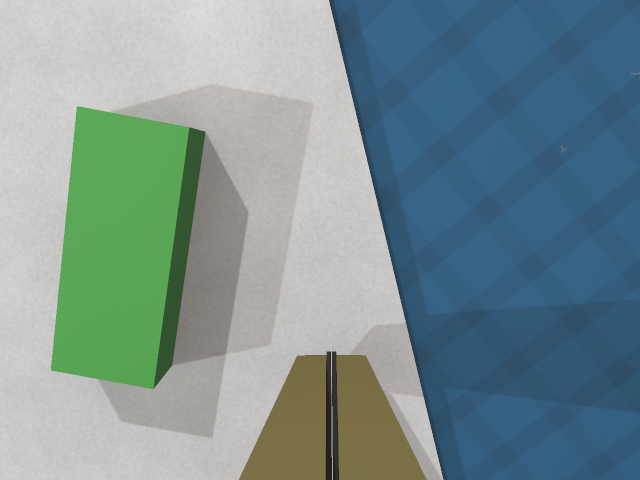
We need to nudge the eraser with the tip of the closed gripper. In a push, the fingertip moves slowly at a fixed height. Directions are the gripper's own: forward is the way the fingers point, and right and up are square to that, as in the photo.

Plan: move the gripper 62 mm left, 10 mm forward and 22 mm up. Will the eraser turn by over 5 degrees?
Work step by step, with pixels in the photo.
The push goes from [331, 371] to [44, 267].
In the photo, it goes mostly left.
The center of mass is at [129, 249].
The push's line passes below the center of mass.
Pushing left, below the center of mass, turns it clockwise.
Answer: Yes

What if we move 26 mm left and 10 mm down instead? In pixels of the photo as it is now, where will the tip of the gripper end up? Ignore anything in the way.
[219, 401]

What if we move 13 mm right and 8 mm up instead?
[391, 344]
